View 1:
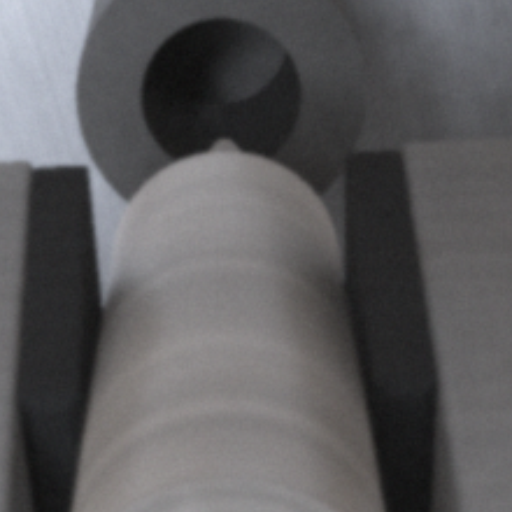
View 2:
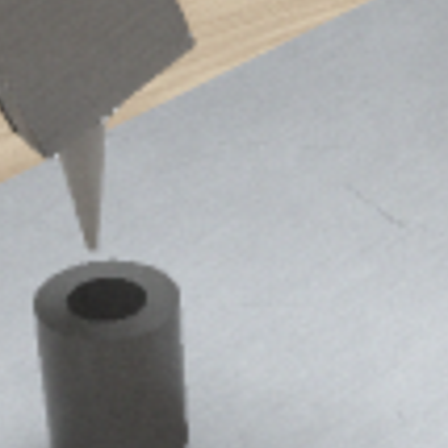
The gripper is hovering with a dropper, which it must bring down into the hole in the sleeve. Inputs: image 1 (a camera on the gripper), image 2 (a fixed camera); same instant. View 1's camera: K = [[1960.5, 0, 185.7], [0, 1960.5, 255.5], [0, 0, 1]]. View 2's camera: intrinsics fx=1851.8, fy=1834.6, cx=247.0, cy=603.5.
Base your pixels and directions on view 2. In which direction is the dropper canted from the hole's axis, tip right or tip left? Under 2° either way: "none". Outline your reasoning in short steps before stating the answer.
Tip at [92, 248]
10 mm back along its center line: [83, 170]
If it were straight, that would be at [85, 170]
The difference has a component of 1.8 px left
At about 9.02 px/mm, that's 1.8 / 9.02 = 0.2 mm
Its back end leans asin(0.2 / 10) = 1° that way, so its tip points right
Final answer: none
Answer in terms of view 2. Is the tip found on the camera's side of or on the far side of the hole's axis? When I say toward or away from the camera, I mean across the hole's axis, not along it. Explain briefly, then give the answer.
View 2: tip at [92, 248], hole at [106, 299]
View 1: tip at [224, 150], hole at [221, 97]
Let g be the gap along the axis, d the offset away from view 2's camera, and s the offset to the right in view 2
s ≈ -1.1 mm
In view 2 it looks 5.9 mm out along the axis: 0.84 g + 0.54 d = 5.9
In view 1 it looks 0.0 mm across the axis (right is positive): -0.88 d + 0.48 s = 0.0
Solving: g = 7.4 mm, d = -0.6 mm
Final answer: Camera's side
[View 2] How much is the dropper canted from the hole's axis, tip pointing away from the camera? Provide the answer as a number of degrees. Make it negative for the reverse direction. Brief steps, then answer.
If it were straight, the dropper would be seen about 59° from end-on
It's seen about 59° from end-on
Its back end leans 59 - 59 = 0°
Final answer: 0
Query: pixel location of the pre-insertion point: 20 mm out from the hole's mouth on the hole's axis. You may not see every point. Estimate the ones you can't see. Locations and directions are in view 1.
[226, 193]
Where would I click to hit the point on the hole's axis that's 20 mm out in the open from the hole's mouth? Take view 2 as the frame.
[93, 146]
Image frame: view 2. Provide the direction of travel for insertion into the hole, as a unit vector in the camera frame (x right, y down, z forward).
[0.02, 0.74, 0.67]
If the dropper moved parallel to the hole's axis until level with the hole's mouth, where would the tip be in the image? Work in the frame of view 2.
[97, 302]
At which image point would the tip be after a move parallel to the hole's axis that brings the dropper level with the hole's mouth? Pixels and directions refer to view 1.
[222, 118]
